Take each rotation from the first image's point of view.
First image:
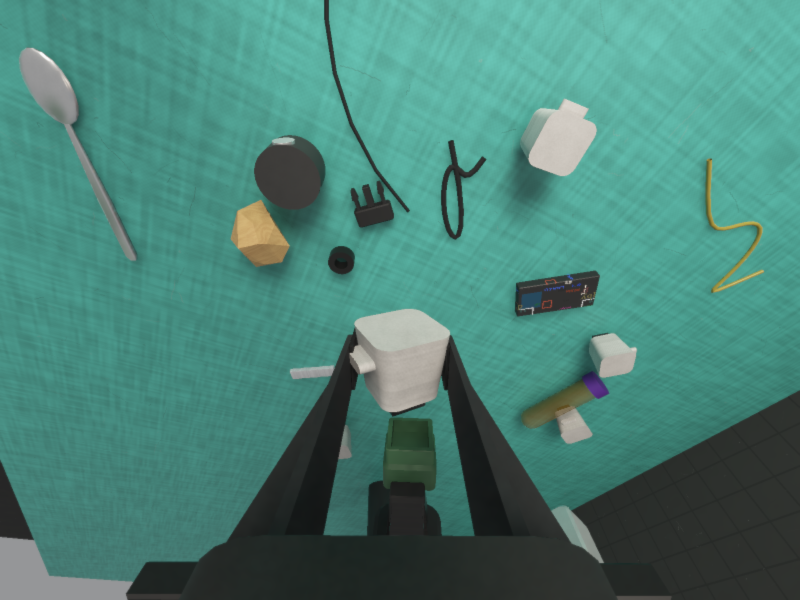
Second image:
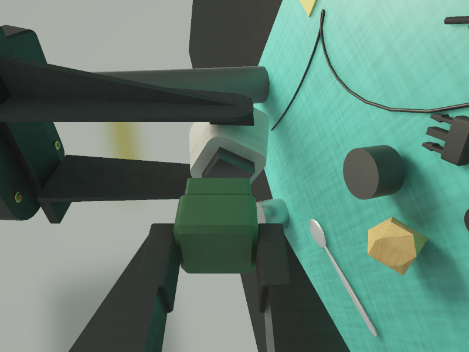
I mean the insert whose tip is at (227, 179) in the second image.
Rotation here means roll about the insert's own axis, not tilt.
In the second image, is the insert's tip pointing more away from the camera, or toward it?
Toward
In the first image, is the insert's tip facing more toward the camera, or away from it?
Away
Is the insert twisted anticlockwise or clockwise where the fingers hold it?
Anticlockwise
